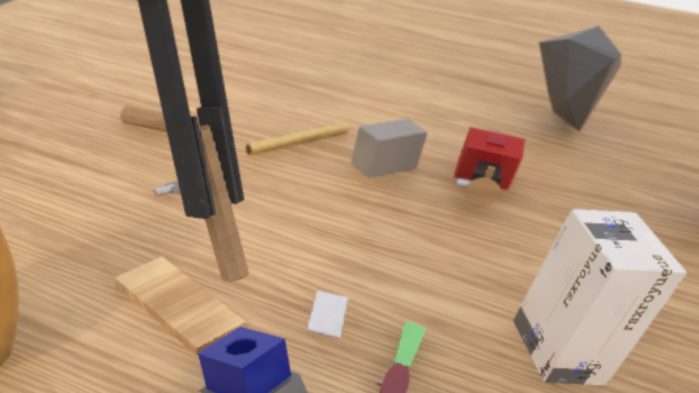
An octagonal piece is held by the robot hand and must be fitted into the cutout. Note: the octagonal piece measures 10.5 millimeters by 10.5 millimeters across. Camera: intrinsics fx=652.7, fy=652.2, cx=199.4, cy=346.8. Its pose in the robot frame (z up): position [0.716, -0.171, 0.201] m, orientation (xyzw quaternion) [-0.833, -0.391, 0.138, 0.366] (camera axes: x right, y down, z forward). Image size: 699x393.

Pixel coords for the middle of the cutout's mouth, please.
(241, 346)
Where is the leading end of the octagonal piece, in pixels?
(236, 277)
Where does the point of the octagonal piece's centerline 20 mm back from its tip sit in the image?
(222, 227)
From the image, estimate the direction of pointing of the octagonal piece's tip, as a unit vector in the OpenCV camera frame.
[0.28, 0.88, 0.38]
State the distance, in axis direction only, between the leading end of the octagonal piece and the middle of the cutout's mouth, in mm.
28.1
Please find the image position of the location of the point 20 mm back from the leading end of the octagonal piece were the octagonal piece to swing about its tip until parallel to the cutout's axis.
(226, 227)
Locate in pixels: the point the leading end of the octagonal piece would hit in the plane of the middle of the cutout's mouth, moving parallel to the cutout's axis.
(249, 340)
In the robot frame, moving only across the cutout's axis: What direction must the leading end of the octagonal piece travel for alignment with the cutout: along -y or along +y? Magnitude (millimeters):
4.6 mm -y
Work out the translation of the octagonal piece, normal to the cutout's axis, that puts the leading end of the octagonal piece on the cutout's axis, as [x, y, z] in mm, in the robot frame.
[0.2, -4.6, 0.0]
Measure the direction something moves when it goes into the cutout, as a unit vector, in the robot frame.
[0.38, 0.02, -0.93]
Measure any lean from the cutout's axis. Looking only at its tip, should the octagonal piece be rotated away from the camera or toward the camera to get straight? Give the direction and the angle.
Away from the camera, 4.5°
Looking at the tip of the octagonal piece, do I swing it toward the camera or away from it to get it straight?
Away
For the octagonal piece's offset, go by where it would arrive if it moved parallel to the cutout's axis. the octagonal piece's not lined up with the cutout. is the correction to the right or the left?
to the left
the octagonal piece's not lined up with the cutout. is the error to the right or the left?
to the right
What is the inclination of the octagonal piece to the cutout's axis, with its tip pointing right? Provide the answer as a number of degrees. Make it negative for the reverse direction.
+3.9
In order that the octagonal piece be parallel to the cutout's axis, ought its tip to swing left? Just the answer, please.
yes
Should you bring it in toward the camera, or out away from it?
In toward the camera
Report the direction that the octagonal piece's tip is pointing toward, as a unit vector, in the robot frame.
[0.47, 0.03, -0.88]
